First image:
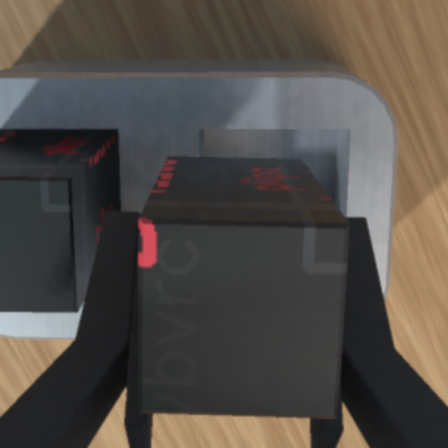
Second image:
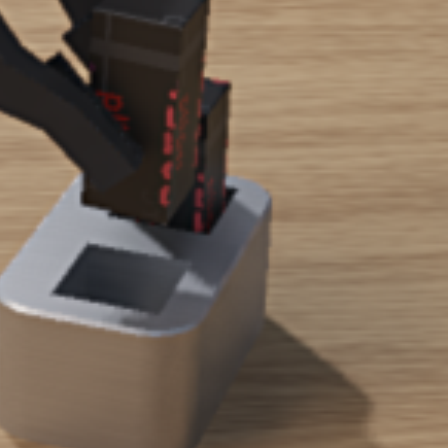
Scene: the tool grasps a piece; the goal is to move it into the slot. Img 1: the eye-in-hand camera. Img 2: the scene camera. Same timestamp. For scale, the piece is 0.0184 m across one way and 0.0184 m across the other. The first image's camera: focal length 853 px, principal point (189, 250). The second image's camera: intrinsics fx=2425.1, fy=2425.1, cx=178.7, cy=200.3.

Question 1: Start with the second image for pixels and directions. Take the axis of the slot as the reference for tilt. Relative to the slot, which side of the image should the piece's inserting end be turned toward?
Right
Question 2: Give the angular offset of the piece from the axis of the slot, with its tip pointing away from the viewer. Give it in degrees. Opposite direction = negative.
2.1
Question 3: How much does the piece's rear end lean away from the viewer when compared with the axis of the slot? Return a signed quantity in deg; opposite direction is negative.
-2.1
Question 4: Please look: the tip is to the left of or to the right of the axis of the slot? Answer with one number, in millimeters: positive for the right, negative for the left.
2.6
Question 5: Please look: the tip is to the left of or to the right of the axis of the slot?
right
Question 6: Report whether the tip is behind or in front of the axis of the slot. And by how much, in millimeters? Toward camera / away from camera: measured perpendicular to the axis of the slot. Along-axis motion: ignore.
behind, 5.8 mm
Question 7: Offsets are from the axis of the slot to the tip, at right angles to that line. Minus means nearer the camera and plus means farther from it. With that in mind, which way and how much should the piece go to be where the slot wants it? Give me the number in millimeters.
-5.8 mm
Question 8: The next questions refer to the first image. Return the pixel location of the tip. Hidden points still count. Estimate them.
(232, 222)
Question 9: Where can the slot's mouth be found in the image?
(273, 202)
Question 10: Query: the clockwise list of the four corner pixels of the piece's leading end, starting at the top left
(170, 158), (298, 161), (292, 284), (169, 281)
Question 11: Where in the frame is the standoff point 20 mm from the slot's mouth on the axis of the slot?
(278, 235)
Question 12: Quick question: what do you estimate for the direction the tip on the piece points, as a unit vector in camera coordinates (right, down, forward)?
[0.03, -0.23, 0.97]
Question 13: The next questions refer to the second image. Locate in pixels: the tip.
(137, 196)
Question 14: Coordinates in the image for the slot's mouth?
(122, 278)
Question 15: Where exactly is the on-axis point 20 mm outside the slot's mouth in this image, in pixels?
(125, 192)
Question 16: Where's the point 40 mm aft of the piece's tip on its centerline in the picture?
(151, 20)
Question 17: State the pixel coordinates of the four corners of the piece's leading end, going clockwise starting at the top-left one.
(112, 168), (191, 186), (164, 225), (82, 206)
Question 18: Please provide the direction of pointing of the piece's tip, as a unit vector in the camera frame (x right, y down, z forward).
[-0.07, 0.86, 0.50]
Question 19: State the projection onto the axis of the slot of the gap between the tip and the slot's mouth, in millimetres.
16.2 mm
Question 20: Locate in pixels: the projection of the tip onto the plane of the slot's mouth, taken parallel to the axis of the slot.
(135, 264)
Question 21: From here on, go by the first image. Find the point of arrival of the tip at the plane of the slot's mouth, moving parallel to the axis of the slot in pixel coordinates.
(233, 197)
